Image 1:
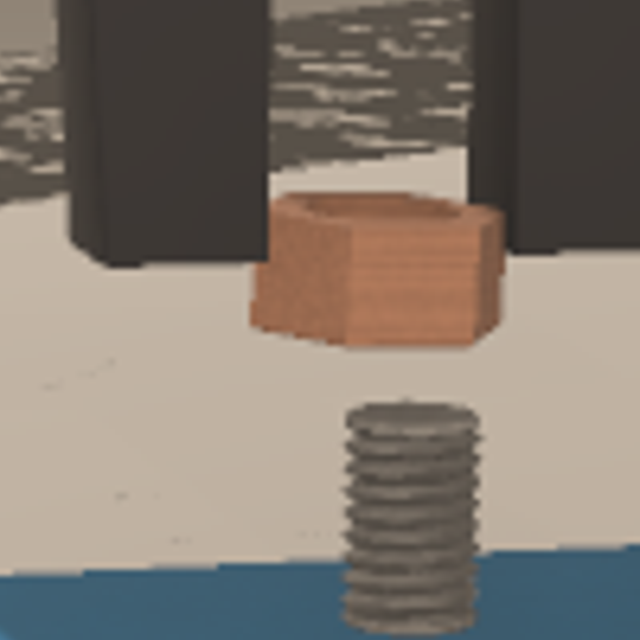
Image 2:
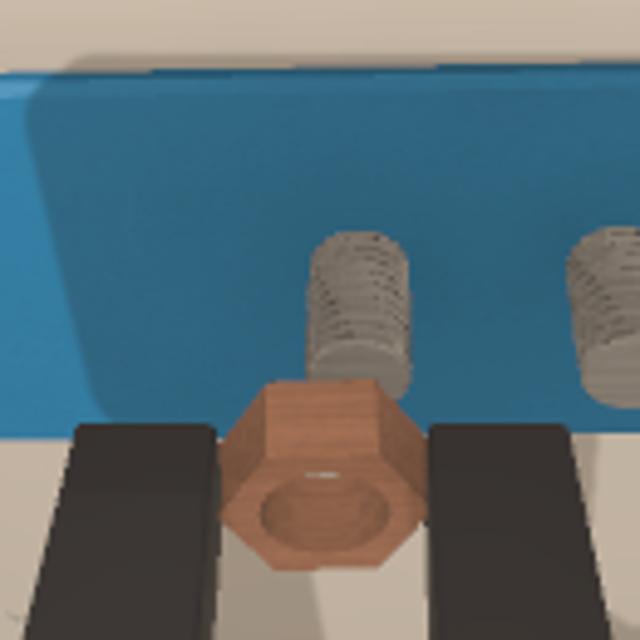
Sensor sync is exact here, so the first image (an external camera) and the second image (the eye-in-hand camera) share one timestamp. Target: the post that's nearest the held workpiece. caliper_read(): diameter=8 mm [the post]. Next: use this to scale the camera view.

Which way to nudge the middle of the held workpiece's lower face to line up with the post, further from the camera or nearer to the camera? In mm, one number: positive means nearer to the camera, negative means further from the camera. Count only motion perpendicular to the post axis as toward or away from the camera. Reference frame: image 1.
-1.4
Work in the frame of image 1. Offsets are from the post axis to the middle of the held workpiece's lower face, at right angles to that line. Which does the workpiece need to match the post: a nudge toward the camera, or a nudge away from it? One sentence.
It needs a nudge away from the camera.
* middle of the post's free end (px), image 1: (413, 413)
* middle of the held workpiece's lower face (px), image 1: (376, 329)
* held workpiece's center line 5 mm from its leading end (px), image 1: (380, 241)
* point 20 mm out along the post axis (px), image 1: (420, 63)
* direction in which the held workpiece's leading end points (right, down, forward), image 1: [-0.04, 0.98, 0.19]
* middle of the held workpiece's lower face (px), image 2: (323, 438)
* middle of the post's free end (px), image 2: (358, 379)
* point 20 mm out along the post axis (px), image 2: (358, 609)
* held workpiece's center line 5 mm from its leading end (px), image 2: (324, 493)
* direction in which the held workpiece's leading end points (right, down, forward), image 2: [-0.03, -0.73, 0.69]
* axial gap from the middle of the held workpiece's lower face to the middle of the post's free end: 5.1 mm
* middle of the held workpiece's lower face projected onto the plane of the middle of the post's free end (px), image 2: (324, 385)
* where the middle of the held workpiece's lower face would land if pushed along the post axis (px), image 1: (374, 417)
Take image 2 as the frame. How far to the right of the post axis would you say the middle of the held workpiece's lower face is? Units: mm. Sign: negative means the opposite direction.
-2.5
